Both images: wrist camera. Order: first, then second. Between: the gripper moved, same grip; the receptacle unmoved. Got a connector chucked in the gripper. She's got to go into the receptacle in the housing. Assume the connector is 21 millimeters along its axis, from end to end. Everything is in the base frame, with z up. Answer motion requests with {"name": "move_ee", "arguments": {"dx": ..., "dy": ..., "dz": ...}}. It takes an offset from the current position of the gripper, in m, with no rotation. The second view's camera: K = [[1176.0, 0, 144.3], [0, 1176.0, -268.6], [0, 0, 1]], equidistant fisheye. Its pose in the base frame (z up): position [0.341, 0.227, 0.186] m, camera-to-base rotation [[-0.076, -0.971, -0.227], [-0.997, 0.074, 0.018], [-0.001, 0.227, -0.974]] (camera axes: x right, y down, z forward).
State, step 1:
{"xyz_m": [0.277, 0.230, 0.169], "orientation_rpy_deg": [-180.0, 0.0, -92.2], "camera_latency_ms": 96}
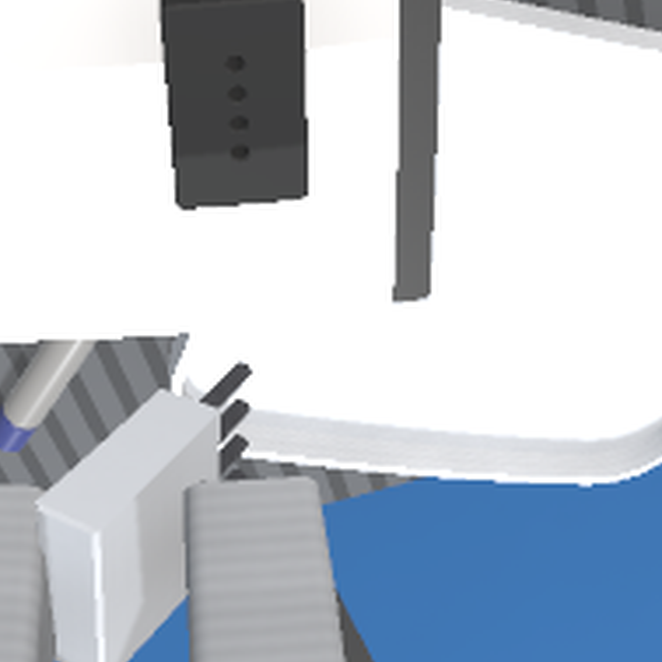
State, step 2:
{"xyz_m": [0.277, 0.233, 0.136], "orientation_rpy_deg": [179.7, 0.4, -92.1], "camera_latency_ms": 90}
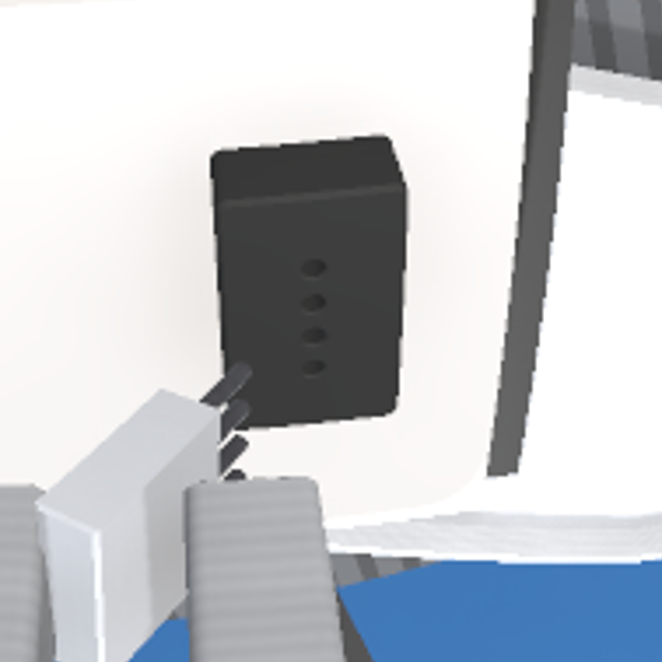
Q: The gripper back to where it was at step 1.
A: {"name": "move_ee", "arguments": {"dx": 0.000, "dy": -0.003, "dz": 0.033}}
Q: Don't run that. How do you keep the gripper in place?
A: {"name": "move_ee", "arguments": {"dx": 0.000, "dy": 0.000, "dz": 0.000}}
